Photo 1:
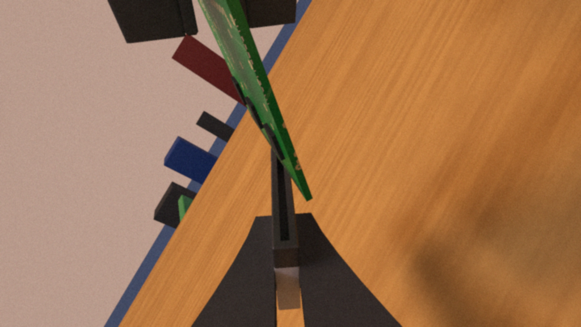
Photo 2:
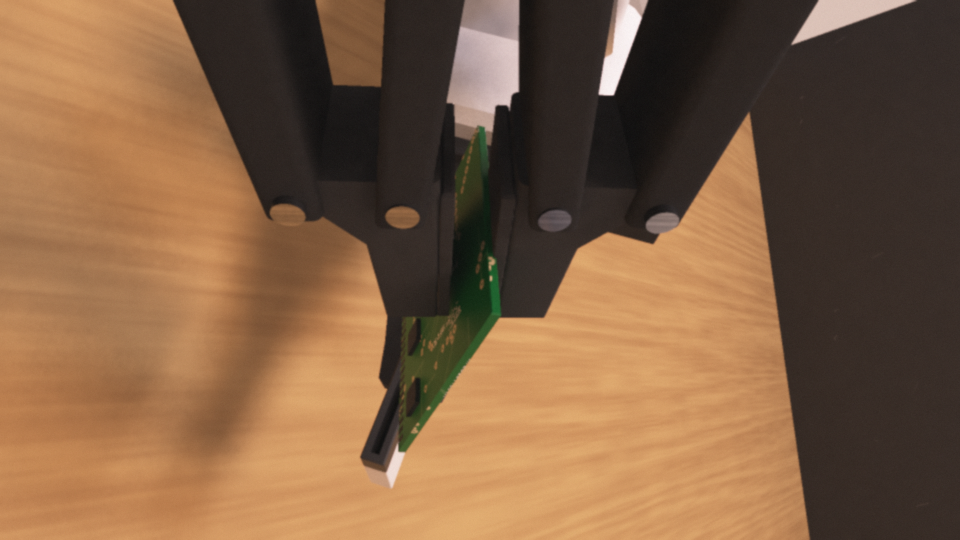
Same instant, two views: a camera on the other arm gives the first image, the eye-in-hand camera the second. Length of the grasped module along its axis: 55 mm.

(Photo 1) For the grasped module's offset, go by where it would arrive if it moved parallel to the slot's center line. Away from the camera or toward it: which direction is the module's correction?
Toward the camera.
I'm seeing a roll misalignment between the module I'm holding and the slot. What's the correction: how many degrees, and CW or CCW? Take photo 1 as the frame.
18° CW
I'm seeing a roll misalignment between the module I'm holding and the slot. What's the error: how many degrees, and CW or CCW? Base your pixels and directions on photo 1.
18° CCW
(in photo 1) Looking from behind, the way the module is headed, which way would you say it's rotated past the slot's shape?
Counterclockwise.
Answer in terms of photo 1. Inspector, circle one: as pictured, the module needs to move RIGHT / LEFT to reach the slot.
Right
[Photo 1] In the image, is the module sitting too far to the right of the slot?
No
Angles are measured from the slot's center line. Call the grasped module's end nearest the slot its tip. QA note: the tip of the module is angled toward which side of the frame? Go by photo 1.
Right
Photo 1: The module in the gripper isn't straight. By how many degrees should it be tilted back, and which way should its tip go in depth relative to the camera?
12°, tip toward the camera
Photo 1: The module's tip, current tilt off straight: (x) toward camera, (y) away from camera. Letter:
y
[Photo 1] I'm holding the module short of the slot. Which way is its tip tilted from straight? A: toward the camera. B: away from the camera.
B
